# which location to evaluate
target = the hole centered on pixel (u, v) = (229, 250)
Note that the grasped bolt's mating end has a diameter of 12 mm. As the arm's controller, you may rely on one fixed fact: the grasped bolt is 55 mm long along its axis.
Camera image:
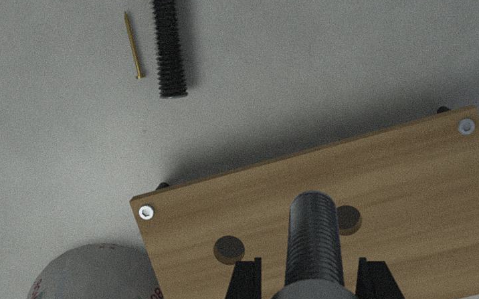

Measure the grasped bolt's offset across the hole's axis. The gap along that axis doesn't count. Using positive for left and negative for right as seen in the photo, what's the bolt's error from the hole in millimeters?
-24 mm
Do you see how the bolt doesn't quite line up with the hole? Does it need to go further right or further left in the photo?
It needs to go further left.
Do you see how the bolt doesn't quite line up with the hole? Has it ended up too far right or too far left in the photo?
It's ended up too far right.
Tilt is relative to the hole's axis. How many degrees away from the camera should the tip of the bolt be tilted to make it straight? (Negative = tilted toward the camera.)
8°
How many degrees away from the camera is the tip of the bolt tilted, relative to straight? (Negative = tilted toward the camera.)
-8°
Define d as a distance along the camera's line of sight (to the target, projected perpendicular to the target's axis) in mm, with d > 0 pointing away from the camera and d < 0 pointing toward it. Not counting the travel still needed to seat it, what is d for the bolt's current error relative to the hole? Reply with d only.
-45
